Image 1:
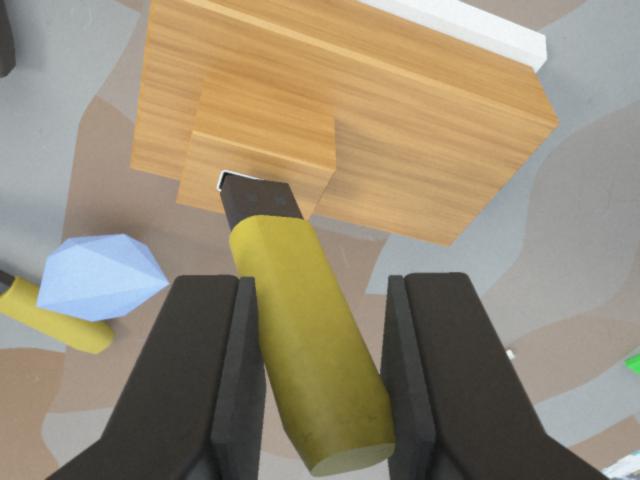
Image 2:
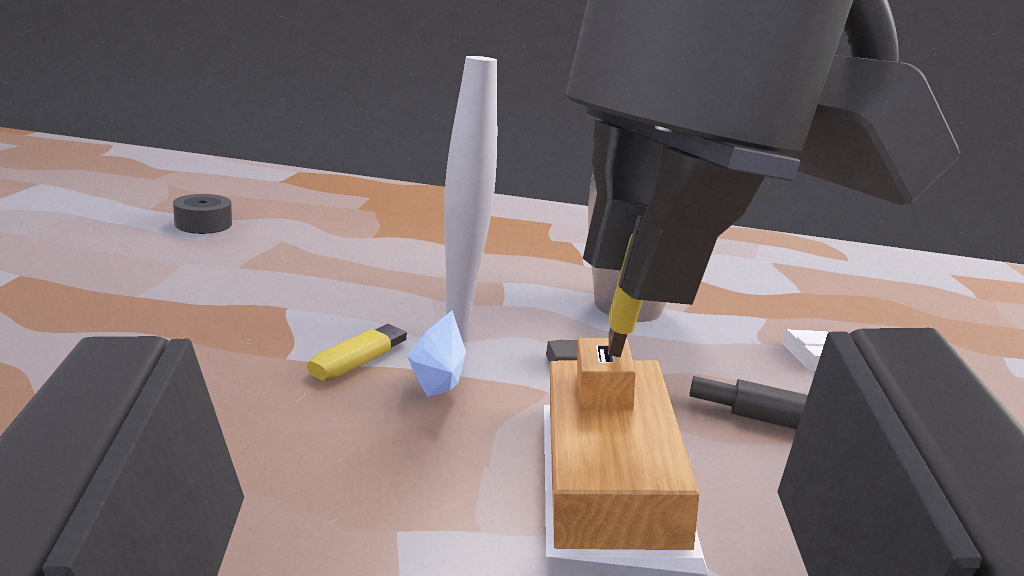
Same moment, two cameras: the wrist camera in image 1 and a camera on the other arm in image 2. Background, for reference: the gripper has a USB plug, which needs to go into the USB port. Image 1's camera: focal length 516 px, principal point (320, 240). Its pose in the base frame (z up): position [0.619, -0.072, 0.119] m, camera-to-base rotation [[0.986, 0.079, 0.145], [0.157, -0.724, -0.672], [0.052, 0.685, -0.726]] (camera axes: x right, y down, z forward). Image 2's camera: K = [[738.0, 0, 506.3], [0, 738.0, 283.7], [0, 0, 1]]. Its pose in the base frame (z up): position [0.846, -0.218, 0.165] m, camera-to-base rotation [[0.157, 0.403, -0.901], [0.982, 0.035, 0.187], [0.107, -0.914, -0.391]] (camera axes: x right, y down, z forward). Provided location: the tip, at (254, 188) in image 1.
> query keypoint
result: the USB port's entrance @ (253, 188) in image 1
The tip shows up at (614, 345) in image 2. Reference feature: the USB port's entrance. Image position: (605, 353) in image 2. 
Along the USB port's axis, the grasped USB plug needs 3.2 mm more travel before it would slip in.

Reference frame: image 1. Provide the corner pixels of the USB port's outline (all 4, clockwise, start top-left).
(223, 170), (288, 187), (280, 204), (218, 188)

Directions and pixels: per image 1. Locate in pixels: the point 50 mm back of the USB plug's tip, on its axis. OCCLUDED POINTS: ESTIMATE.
(355, 458)

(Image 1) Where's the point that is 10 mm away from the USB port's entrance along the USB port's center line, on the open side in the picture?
(249, 228)

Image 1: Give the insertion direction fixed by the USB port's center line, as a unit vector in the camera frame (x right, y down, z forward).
[-0.01, -0.77, 0.64]

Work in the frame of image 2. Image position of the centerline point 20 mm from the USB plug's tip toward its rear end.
(626, 303)

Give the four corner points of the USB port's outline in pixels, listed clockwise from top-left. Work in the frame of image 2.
(597, 345), (610, 345), (613, 362), (599, 362)

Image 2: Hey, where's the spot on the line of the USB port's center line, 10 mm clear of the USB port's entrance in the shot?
(606, 329)

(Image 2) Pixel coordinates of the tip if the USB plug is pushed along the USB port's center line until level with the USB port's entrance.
(614, 353)

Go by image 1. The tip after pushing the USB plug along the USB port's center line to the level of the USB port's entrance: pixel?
(255, 175)

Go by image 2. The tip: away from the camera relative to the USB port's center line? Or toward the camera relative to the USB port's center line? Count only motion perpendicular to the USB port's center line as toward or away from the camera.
away

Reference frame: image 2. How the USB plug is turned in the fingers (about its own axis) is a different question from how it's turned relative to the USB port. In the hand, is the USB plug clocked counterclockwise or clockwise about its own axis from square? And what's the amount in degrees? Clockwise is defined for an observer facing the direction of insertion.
clockwise, 25°

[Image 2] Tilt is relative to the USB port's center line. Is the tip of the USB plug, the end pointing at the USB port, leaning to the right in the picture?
No

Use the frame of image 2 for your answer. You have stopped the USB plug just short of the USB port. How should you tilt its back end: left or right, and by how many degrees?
Left, 10°

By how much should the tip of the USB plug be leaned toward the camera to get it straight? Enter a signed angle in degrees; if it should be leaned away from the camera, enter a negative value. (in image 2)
15°

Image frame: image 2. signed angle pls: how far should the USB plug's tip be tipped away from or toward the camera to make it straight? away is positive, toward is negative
-15°

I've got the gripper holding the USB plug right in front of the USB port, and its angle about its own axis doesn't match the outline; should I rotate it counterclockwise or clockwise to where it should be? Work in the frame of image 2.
Rotate it 4° counterclockwise.

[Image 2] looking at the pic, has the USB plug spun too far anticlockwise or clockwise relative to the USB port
clockwise

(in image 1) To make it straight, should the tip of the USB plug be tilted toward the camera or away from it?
The tip should be tilted 6° toward the camera.
